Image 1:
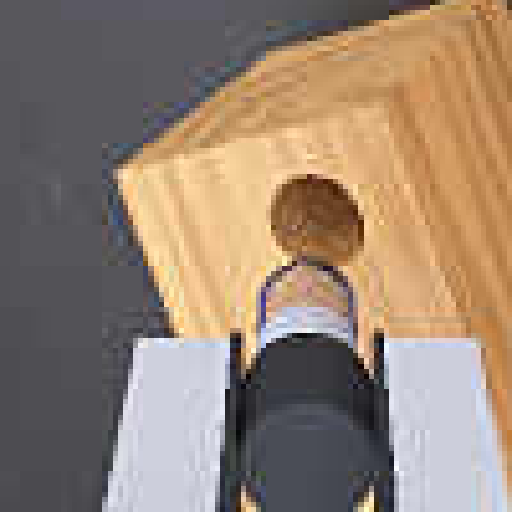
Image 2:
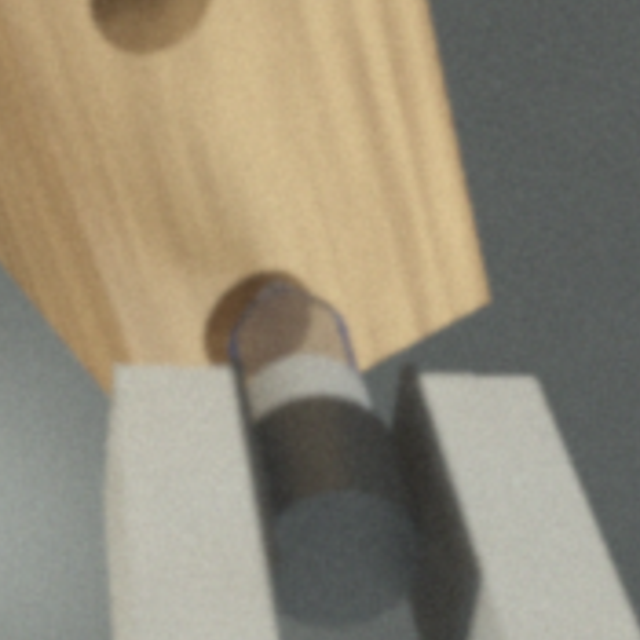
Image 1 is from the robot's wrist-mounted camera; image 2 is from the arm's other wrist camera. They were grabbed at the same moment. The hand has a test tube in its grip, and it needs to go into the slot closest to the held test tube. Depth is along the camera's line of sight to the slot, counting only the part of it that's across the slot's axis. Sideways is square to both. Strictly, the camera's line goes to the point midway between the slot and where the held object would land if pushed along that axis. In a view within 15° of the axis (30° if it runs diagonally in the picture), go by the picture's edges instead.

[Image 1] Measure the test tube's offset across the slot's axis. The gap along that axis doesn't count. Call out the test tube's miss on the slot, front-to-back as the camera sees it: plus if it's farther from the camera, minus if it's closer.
+3.4 mm
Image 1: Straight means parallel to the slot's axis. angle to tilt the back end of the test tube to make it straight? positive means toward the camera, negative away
-14.1°
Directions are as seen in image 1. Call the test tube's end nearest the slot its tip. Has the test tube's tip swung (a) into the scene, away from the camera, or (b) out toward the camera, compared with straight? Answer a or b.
a
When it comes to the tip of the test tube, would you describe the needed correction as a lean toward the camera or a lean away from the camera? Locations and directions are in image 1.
Toward
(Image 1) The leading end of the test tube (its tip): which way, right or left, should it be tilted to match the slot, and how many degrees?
Right, 16.6°
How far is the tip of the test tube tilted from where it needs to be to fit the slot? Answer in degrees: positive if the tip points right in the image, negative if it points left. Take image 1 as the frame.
-16.6°
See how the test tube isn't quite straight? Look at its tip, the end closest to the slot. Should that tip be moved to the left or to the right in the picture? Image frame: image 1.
Right
